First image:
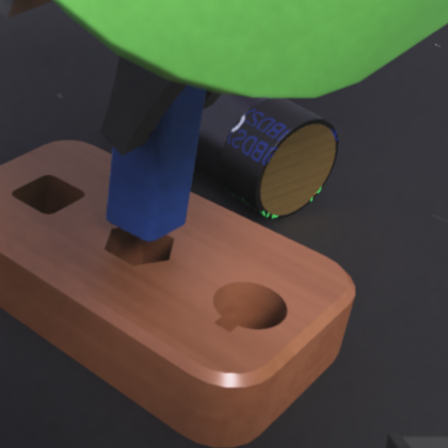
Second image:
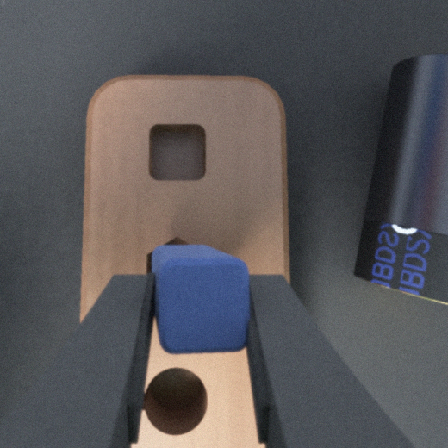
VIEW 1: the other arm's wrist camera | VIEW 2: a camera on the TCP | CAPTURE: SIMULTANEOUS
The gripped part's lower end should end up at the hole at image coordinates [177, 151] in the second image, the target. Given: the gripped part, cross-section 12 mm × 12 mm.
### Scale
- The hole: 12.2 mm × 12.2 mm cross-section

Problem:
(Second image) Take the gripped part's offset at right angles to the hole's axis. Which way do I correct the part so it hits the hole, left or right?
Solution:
left
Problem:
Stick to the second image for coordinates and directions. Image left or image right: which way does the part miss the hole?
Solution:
Image right
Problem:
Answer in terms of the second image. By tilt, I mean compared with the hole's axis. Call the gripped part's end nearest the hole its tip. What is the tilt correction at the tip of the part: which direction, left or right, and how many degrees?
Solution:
Right, 5.0°
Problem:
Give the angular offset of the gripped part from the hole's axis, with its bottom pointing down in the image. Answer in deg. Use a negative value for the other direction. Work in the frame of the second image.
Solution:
+1.6
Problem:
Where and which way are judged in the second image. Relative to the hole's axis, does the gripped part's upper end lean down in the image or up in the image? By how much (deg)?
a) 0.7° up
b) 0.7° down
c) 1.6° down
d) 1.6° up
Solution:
d
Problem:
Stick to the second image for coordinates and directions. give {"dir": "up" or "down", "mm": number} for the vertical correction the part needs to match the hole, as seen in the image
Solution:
{"dir": "up", "mm": 25.2}
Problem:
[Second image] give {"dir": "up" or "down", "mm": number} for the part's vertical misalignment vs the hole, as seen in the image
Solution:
{"dir": "down", "mm": 25.2}
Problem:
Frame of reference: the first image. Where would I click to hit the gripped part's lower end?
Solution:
(145, 223)
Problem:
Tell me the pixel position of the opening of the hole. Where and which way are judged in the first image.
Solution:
(48, 193)
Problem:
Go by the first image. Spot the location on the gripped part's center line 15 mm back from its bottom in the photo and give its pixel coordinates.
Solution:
(154, 152)
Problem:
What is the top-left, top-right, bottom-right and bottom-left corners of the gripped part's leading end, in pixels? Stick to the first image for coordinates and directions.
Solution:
(106, 221), (141, 205), (183, 225), (149, 243)
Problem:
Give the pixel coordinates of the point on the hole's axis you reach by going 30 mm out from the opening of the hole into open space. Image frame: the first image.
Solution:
(49, 61)
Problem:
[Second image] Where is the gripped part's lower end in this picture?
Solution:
(182, 275)
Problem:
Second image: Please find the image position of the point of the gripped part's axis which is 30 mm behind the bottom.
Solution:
(202, 301)
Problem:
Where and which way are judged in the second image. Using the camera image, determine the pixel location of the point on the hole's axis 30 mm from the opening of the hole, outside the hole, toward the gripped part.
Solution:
(176, 130)
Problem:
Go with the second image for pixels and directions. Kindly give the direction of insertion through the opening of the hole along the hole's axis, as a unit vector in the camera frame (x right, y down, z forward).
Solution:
[-0.04, 0.14, 0.99]
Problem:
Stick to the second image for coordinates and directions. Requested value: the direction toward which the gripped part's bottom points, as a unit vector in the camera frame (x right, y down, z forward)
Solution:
[-0.13, 0.16, 0.98]
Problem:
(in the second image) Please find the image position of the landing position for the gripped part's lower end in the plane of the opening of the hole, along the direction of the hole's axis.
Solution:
(181, 272)
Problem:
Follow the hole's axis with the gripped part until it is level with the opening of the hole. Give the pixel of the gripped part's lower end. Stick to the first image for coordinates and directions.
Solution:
(143, 241)
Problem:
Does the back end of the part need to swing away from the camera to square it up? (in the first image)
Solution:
No
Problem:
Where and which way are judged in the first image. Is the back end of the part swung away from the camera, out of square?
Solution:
Yes
